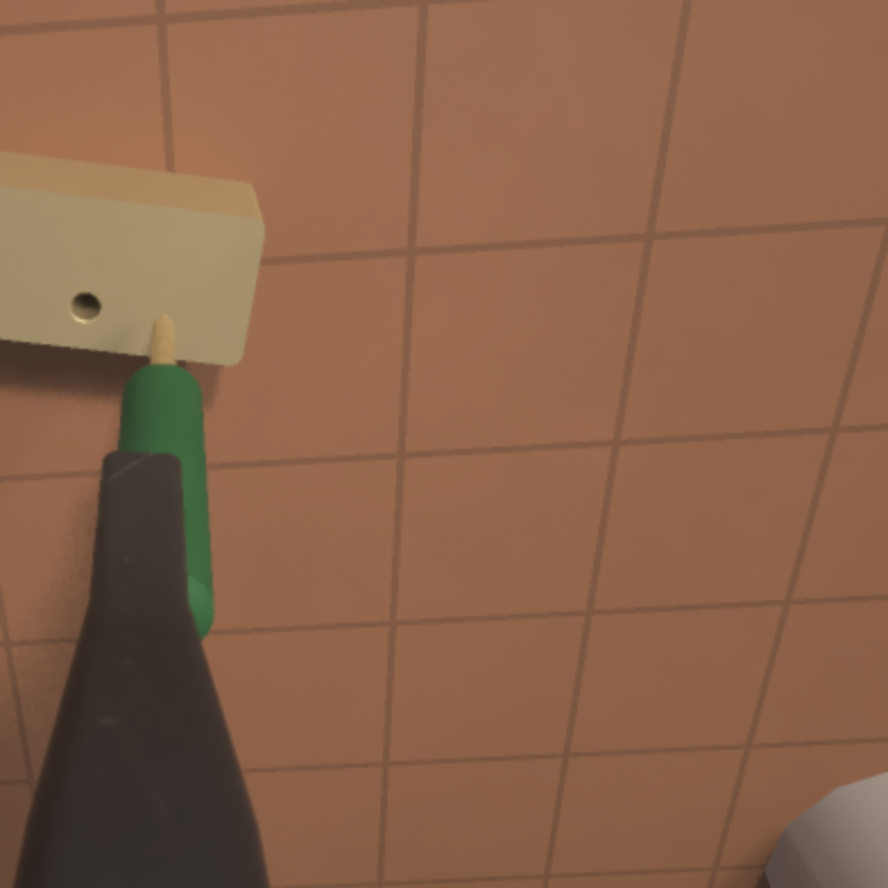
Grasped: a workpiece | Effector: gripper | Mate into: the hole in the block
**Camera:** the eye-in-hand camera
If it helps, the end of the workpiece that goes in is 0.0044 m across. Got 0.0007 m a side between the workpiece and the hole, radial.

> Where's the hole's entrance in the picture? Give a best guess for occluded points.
[85, 307]
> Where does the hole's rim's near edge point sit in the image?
[86, 293]
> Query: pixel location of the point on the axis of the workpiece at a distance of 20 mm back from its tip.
[162, 361]
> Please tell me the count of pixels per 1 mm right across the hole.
5.2
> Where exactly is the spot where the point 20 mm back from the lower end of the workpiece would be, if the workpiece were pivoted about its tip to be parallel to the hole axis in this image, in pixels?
[164, 361]
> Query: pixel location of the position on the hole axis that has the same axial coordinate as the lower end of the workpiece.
[83, 324]
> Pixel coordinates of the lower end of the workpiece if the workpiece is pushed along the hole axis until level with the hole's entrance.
[163, 299]
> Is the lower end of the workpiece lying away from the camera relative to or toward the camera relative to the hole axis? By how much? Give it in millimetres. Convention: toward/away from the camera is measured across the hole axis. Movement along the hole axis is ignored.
2.9 mm toward
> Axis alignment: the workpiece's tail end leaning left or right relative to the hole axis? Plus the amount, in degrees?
1 deg left
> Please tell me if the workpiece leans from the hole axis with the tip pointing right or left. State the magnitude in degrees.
1 deg right
